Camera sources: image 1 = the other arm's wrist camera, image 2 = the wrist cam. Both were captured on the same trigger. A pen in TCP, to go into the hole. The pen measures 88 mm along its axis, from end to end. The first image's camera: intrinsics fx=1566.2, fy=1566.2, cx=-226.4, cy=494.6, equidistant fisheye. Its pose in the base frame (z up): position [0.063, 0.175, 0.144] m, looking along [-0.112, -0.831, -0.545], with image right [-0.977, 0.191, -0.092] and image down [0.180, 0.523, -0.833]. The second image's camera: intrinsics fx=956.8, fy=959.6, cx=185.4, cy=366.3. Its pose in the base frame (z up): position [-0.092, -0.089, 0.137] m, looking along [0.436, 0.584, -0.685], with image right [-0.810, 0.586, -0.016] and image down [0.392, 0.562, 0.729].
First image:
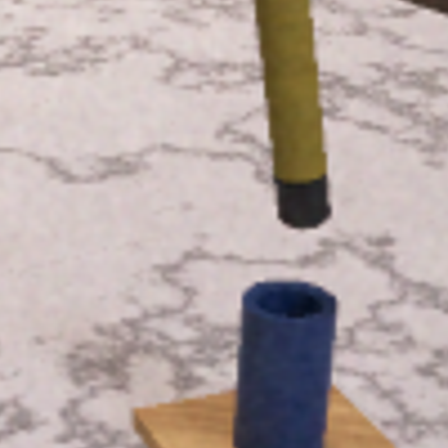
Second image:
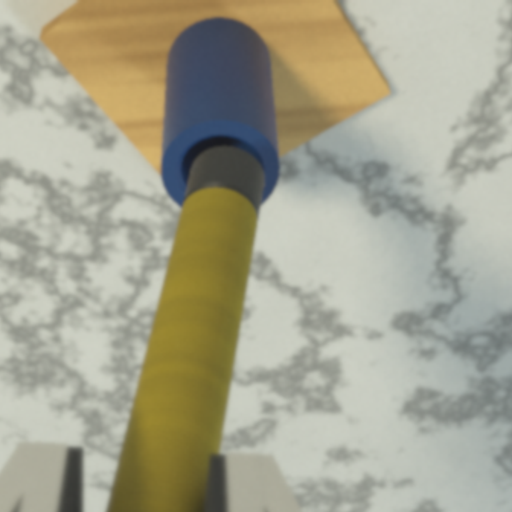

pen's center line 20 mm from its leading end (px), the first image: [293, 105]
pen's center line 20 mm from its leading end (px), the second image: [204, 286]
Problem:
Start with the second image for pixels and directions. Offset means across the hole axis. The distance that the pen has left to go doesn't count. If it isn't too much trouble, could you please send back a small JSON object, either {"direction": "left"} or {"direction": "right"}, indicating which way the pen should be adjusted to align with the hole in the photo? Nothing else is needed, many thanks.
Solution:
{"direction": "left"}
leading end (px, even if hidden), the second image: [228, 172]
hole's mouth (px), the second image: [220, 172]
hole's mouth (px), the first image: [289, 300]
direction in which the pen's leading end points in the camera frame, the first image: [0.23, 0.83, 0.50]
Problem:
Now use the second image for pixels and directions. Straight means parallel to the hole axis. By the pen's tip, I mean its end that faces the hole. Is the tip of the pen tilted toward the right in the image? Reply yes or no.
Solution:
yes
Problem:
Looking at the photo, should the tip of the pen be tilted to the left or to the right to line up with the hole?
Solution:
To the left.
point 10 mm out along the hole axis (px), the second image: [220, 219]
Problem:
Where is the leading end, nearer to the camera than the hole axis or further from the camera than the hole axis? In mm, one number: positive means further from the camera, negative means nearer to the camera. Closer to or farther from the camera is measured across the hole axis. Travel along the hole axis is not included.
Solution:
-8
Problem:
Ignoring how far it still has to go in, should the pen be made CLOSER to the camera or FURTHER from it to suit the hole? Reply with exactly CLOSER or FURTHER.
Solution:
FURTHER
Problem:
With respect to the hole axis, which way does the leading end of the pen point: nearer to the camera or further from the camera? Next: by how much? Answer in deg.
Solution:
1° nearer
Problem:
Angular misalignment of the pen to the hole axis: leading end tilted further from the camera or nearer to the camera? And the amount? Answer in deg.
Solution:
1° nearer
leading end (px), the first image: [304, 221]
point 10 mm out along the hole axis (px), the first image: [293, 244]
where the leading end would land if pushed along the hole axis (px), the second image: [227, 121]
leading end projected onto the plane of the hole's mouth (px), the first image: [300, 281]
